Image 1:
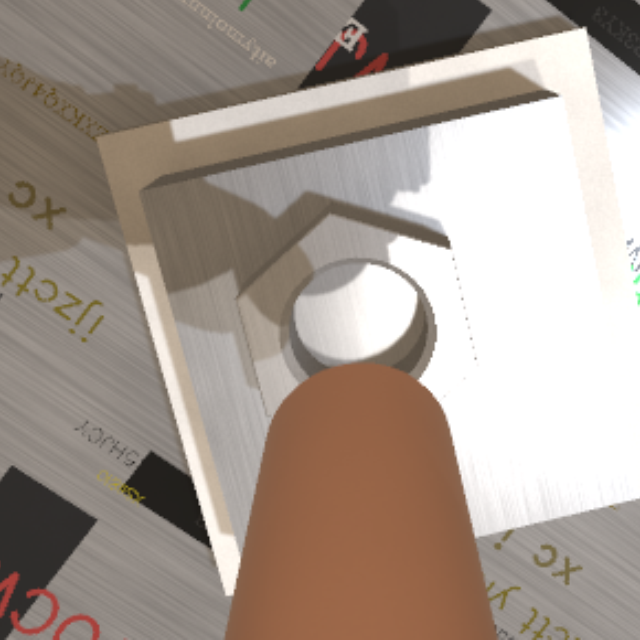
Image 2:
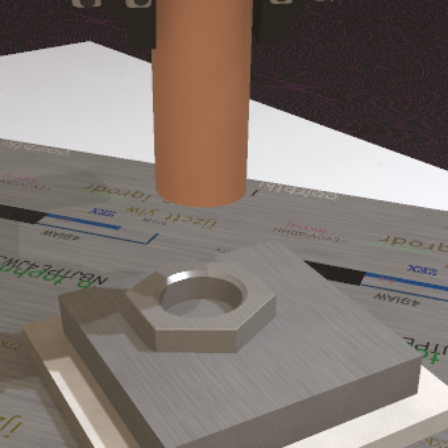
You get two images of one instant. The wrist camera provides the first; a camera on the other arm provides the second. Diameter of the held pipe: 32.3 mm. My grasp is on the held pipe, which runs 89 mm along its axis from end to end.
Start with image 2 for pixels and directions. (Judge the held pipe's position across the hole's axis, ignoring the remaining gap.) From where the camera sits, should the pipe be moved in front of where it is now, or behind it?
behind
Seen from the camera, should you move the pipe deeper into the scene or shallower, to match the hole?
Deeper
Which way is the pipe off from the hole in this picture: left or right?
right
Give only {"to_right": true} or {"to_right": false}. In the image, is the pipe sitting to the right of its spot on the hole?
{"to_right": true}
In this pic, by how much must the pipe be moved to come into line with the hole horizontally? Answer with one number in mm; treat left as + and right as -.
+1.8 mm
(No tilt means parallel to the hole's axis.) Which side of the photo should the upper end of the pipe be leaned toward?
The left.
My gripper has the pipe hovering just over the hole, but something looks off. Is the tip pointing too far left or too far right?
Too far left.
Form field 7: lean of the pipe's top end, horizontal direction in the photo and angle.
Right, 2.1°
